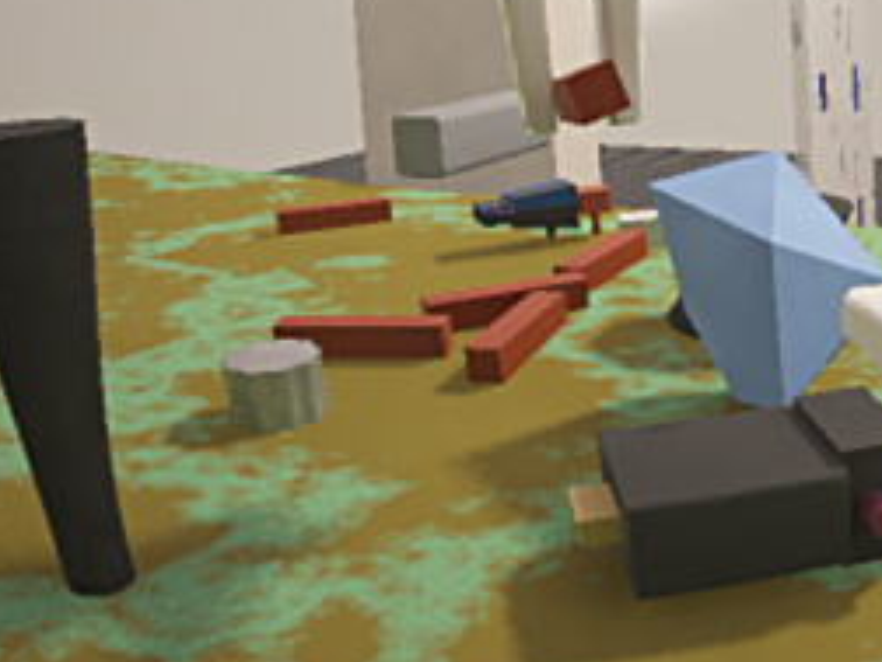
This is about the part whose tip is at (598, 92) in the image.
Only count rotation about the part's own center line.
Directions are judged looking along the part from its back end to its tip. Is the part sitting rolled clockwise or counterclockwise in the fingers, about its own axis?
Clockwise
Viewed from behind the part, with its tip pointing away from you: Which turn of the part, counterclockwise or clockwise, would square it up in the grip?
Counterclockwise
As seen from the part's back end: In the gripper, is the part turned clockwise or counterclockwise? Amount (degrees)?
17° clockwise
